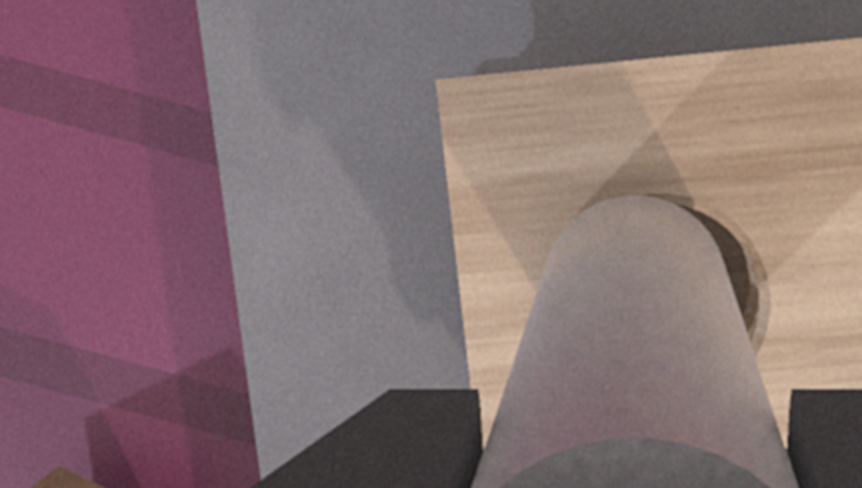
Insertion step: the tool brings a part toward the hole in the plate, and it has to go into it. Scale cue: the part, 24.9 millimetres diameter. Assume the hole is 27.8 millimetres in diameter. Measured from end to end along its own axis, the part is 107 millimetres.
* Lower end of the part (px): [634, 285]
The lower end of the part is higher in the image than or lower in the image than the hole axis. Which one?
Higher
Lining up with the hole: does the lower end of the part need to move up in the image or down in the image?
Down
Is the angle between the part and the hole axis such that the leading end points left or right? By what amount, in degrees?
0°
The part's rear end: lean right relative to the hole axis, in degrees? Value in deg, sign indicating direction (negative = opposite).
0
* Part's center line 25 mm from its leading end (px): [634, 328]
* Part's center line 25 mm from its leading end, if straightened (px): [633, 316]
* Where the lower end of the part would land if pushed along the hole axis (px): [635, 283]
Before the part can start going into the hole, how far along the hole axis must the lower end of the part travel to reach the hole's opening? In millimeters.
Hard to tell when looking along the axis: roughly 0 to 15 mm. A side view would help.
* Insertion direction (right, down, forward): [0.00, -0.13, 0.99]
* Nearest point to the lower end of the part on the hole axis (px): [660, 306]
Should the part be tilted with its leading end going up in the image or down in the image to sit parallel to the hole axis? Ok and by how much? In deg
3° down
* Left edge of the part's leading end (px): [543, 285]
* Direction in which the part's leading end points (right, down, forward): [0.00, -0.19, 0.98]
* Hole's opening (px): [659, 304]
